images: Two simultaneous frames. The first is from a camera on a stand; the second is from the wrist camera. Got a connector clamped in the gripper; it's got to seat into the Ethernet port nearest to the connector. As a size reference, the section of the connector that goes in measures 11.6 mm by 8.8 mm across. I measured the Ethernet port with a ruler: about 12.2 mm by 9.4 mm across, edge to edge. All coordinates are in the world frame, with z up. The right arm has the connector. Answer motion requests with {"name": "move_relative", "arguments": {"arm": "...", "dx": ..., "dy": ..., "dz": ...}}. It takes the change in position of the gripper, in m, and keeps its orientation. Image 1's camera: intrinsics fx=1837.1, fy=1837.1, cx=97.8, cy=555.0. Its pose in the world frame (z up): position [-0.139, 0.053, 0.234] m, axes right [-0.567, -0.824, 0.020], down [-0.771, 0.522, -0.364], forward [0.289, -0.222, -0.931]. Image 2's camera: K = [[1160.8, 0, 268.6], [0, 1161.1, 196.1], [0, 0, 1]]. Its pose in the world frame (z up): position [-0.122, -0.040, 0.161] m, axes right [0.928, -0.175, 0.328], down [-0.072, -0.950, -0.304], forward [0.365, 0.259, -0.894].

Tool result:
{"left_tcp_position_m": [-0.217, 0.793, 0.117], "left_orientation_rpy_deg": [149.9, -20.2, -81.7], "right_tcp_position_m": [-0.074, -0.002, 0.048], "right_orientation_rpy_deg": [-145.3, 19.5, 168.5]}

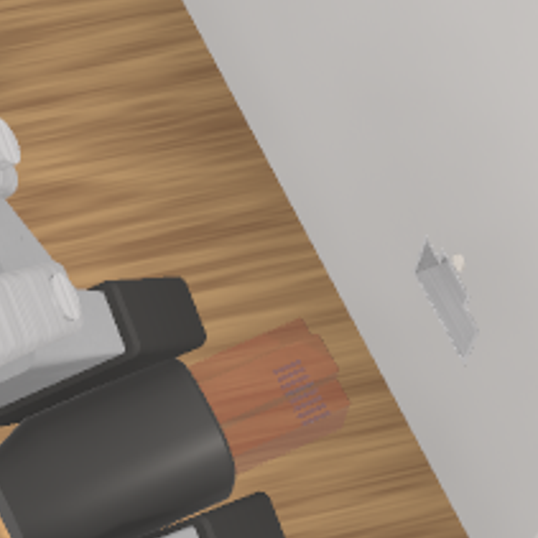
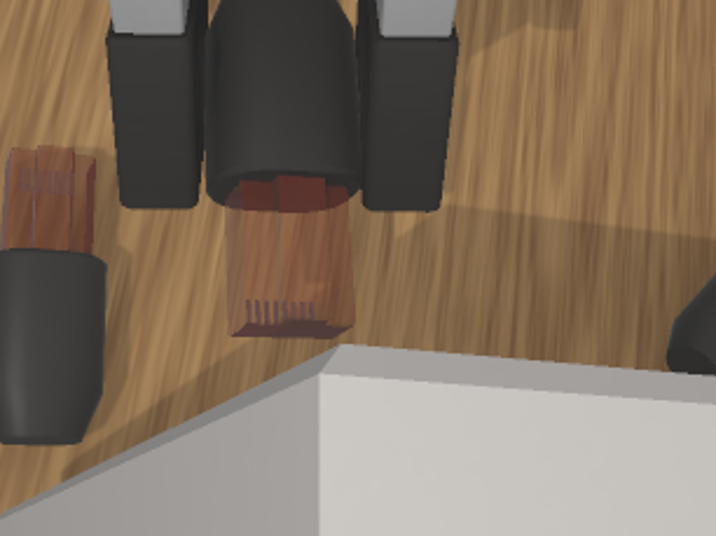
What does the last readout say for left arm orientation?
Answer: [149.9, -20.2, -81.7]

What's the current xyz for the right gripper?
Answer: [-0.074, -0.002, 0.048]
